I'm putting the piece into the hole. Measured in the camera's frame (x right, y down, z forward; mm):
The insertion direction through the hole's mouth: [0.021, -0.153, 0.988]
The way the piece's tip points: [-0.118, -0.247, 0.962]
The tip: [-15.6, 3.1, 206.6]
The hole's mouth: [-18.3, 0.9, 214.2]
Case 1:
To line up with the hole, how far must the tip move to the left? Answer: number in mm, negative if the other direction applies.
3
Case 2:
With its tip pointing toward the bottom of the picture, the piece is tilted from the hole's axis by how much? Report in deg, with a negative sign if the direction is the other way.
-5.6
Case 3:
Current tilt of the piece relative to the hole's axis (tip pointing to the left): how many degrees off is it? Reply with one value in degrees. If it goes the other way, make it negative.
8.0
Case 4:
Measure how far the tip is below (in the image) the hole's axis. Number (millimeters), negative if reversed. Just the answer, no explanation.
1
